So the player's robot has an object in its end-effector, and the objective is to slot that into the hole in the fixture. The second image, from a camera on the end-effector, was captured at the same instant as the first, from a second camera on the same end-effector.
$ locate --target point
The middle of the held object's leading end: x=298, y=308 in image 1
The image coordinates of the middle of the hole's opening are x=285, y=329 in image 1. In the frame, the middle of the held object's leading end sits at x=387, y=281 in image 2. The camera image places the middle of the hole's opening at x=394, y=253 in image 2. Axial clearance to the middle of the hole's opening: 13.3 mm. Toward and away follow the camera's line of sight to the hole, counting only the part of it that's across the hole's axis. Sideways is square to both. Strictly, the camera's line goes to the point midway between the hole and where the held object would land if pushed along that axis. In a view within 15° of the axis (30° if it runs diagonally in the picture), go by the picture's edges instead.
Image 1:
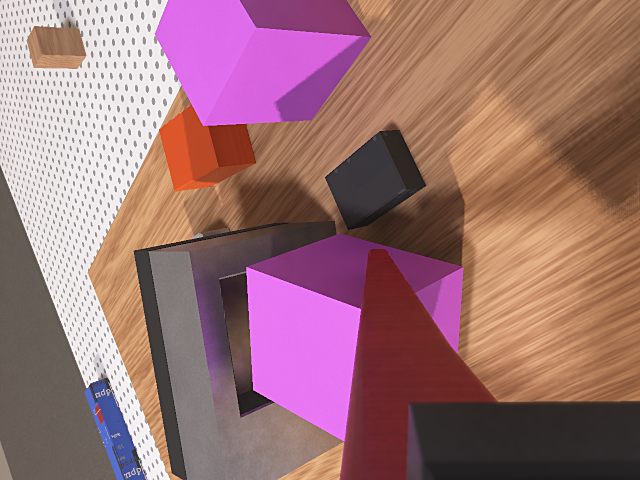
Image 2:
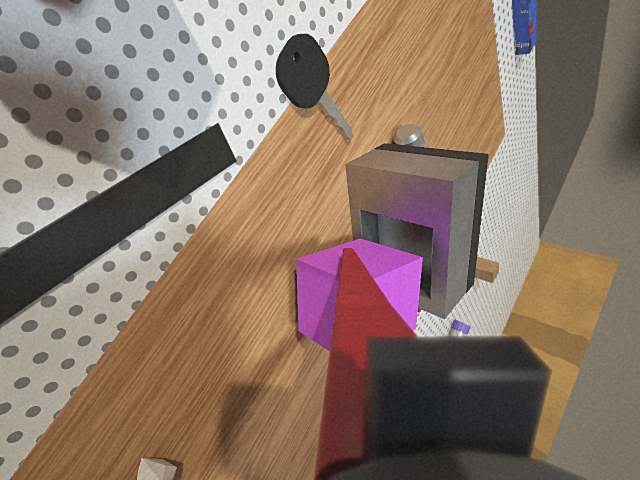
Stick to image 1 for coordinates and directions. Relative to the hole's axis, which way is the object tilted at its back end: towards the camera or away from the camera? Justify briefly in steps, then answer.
Leading end at x=298, y=308
20 mm back along its center line: x=347, y=328
If it were straight, that would be at x=343, y=313
The difference has a component of 7.7 px away from the camera
At about 2.5 px/mm, that's 7.7 / 2.5 = 3.1 mm
Its back end leans asin(3.1 / 20) = 9° that way, so its leading end points towards the camera
Answer: Away

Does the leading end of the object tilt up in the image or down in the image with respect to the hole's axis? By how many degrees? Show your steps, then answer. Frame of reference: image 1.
Leading end at x=298, y=308
20 mm back along its center line: x=347, y=328
If it were straight, that would be at x=343, y=313
The difference has a component of 13.8 px down in the image
At about 3.54 px/mm, that's 13.8 / 3.54 = 3.9 mm
Its back end leans asin(3.9 / 20) = 11° that way, so its leading end points up in the image
Answer: 11° up

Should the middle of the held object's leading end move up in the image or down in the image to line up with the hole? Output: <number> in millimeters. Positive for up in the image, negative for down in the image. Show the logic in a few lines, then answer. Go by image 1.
Leading end at x=298, y=308, hole at x=285, y=329
Gap along the axis ≈ 13.3 mm
Pushed straight in, it lands at x=272, y=305
Its miss has a component of 21.6 px up in the image
Scale that way ≈ 3.08 px/mm
Offset = 21.6 / 3.08 = 7.0 mm
Answer: -7.0

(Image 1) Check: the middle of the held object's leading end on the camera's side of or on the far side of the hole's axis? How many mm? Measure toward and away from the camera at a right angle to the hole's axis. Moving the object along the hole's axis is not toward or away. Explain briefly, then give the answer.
Image 1: leading end at x=298, y=308, hole at x=285, y=329
Image 2: leading end at x=387, y=281, hole at x=394, y=253
Let g be the gap along the axis, d the offset away from image 1's camera, and s the offset downward in image 1
s ≈ -7.0 mm
In image 1 it looks 2.8 mm out along the axis: 0.63 g + 0.78 d + 0.02 s = 2.8
In image 2 it looks 8.8 mm across the axis (down is positive): -0.95 d - 0.32 s = 8.8
Solving: g = 13.2 mm, d = -6.9 mm
Answer: 6.9 mm to the camera's side

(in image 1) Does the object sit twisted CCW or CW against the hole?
It sits twisted 4° CCW.
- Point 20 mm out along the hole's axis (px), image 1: x=326, y=335
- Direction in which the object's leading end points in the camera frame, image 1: [-0.74, -0.21, 0.64]
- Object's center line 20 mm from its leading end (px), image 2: x=361, y=293
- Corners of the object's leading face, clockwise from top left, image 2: x=360, y=238, x=422, y=257, x=416, y=329, x=358, y=301
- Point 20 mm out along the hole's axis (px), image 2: x=372, y=272
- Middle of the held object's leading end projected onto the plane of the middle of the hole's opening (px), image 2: x=400, y=269
